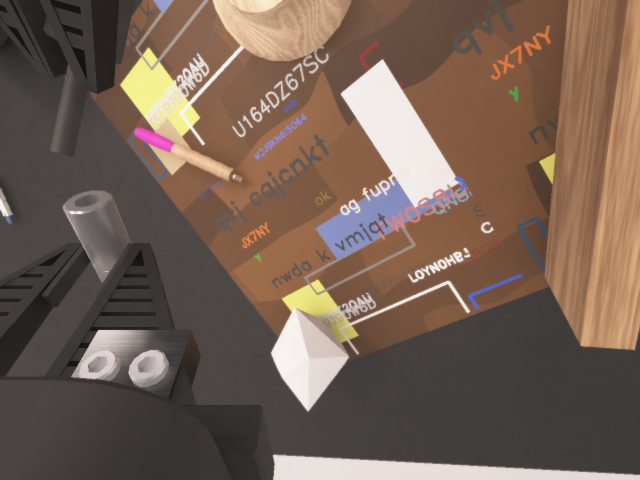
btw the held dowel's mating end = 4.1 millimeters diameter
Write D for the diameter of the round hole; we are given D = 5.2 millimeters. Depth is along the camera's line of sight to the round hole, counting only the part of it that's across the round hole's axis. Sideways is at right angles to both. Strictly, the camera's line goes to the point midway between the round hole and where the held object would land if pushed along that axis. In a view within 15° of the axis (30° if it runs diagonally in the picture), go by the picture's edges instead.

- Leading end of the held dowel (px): (62, 153)
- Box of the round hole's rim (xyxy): [74, 194, 100, 206]
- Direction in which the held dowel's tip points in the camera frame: [-0.26, 0.96, 0.07]
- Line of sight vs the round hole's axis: 64°

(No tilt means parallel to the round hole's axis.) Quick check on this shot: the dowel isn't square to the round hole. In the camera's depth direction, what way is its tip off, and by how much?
Toward the camera, 19°
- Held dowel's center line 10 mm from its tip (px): (72, 106)

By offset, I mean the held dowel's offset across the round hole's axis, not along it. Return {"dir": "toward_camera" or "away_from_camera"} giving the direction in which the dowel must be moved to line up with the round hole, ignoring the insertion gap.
{"dir": "toward_camera"}

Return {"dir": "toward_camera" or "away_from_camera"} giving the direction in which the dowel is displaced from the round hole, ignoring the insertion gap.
{"dir": "away_from_camera"}
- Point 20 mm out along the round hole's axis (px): (45, 109)
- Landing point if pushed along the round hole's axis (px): (83, 198)

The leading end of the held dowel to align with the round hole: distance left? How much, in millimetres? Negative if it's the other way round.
-0.6

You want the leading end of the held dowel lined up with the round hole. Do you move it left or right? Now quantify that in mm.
Right, 0.6 mm
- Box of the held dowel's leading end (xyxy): [50, 150, 74, 156]

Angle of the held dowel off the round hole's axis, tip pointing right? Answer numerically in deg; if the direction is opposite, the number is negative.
-32

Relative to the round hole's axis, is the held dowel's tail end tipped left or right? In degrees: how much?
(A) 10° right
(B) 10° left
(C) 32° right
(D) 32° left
C
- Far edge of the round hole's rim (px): (85, 195)
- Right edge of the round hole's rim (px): (100, 196)
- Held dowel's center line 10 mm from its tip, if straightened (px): (38, 104)
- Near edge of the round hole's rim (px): (89, 205)
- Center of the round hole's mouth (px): (87, 200)
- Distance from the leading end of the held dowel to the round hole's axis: 1.8 mm
